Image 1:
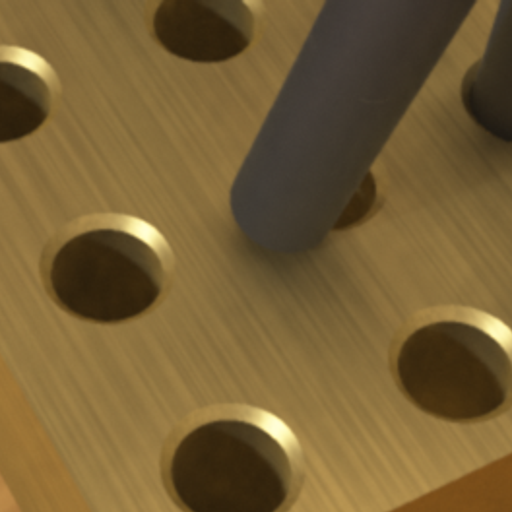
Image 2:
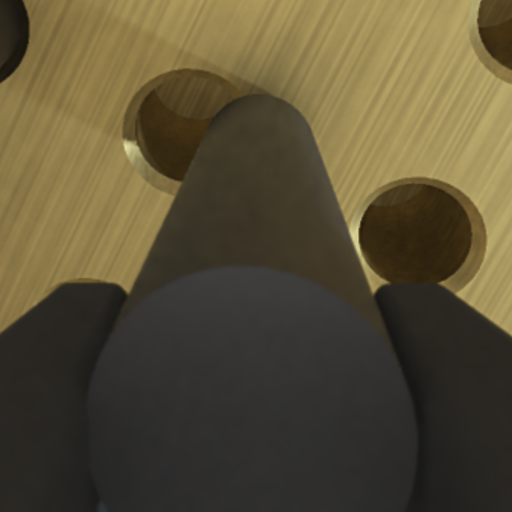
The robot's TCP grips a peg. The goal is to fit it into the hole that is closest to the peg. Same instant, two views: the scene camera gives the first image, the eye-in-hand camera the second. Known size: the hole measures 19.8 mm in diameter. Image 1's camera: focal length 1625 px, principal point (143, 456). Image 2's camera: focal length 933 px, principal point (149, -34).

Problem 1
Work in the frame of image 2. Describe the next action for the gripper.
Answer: Swing the peg's back end 2 degrees to the right and 12 degrees further from the camera, pivoting on its tip. Move the peg 12.1 mm to the left and 1.1 mm nearer to the camera. Then push it straight in.
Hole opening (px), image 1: (323, 179)
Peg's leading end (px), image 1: (281, 205)
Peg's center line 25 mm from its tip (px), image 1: (328, 124)
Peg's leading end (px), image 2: (259, 150)
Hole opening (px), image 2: (189, 134)
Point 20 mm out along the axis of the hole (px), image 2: (183, 178)
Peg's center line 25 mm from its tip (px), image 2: (258, 176)
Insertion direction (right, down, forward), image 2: [0.09, -0.17, 0.98]
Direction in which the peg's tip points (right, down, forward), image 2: [0.12, 0.04, 0.99]
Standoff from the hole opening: 3.3 mm
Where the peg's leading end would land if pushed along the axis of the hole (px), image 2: (258, 143)
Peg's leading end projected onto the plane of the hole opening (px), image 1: (279, 217)
